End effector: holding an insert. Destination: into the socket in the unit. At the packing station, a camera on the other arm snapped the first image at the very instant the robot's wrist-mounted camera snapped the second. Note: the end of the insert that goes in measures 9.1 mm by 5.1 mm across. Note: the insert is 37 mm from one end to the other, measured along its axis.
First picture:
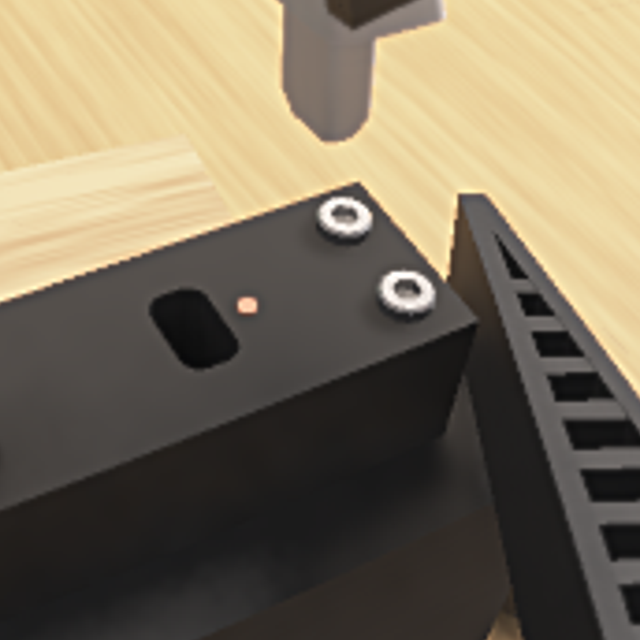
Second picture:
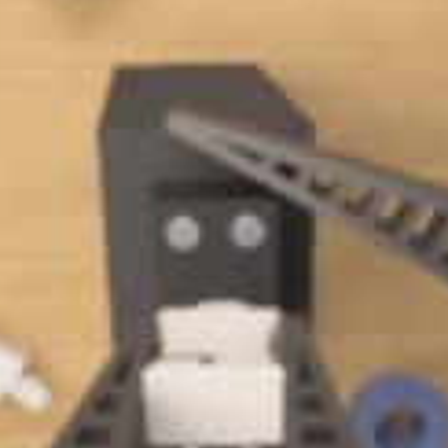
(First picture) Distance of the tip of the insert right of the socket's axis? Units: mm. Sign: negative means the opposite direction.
+10
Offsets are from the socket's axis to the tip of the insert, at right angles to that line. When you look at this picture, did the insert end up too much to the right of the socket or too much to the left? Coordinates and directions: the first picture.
right
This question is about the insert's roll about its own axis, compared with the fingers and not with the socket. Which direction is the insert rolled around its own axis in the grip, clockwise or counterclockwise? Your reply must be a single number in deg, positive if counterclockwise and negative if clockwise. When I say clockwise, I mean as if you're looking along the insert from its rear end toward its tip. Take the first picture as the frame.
0
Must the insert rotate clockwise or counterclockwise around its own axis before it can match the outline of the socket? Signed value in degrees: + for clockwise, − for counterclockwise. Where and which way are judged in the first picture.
0
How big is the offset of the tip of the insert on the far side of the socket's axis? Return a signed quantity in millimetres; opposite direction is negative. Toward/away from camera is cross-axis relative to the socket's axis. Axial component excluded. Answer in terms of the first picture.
+7
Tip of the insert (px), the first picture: (323, 121)
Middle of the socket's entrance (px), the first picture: (193, 327)
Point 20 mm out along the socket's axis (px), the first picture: (201, 174)
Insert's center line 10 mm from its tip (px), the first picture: (329, 24)
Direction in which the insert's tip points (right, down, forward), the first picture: [0.01, 0.74, 0.67]
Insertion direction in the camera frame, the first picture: [-0.04, 0.68, 0.73]
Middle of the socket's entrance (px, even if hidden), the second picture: (217, 337)
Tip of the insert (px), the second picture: (222, 313)
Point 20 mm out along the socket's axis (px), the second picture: (225, 378)
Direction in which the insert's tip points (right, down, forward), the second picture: [-0.03, -0.41, 0.91]
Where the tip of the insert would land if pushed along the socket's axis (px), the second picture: (214, 275)
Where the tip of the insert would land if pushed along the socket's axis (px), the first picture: (301, 286)
